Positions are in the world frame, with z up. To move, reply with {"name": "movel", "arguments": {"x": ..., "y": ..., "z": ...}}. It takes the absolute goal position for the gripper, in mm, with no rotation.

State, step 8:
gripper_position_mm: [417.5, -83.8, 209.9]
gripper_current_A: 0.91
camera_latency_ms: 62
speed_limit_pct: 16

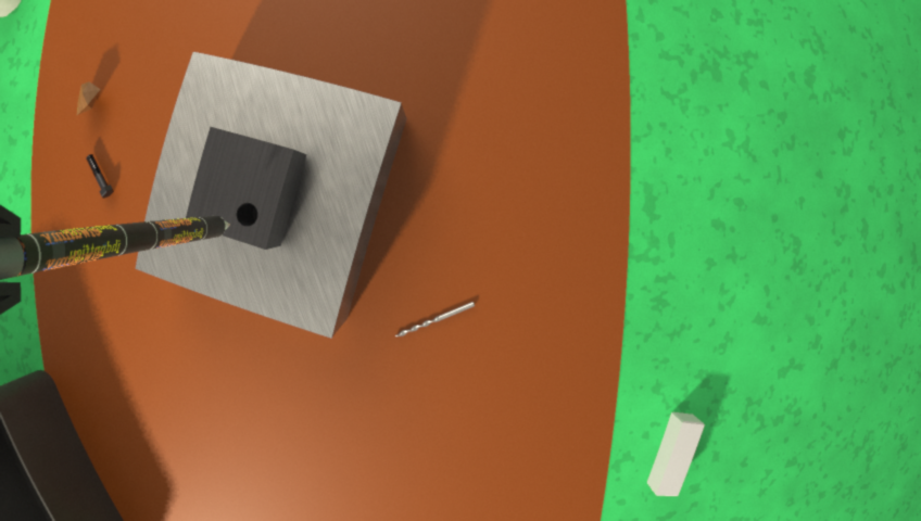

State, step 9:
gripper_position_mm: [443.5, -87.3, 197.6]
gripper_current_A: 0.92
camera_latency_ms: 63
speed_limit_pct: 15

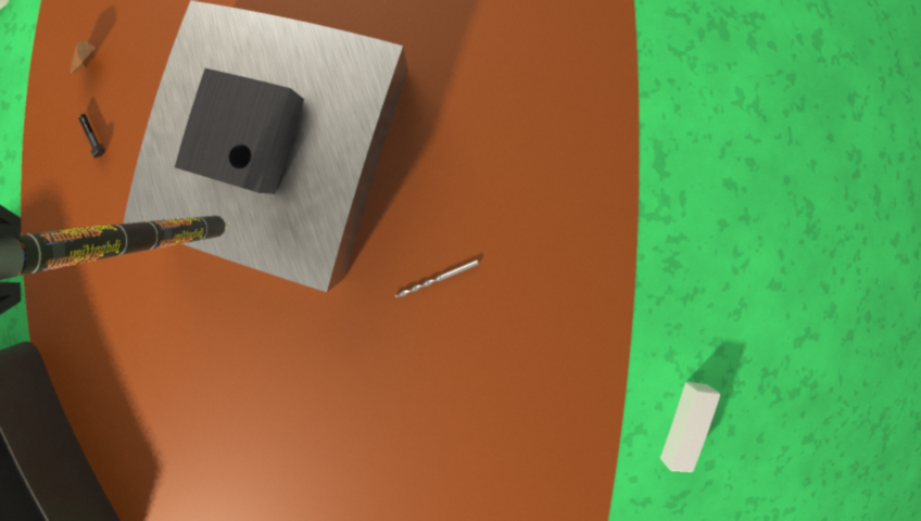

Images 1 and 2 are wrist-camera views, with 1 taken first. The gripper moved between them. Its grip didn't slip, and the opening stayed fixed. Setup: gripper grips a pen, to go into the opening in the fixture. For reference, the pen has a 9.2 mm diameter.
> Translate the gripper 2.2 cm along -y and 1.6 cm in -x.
{"name": "movel", "arguments": {"x": 427.5, "y": -109.3, "z": 197.6}}

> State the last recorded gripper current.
0.92 A

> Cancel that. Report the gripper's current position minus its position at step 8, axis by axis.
[26.0, -3.5, -12.3]
